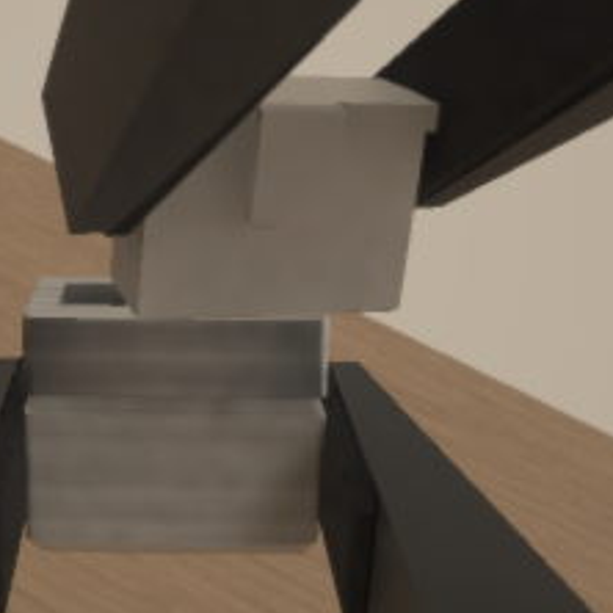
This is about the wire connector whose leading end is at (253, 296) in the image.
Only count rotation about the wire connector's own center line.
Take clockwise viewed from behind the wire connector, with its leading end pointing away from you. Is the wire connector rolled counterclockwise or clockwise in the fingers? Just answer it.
clockwise

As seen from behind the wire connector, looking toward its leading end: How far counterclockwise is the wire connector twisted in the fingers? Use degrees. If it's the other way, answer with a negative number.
-9.6
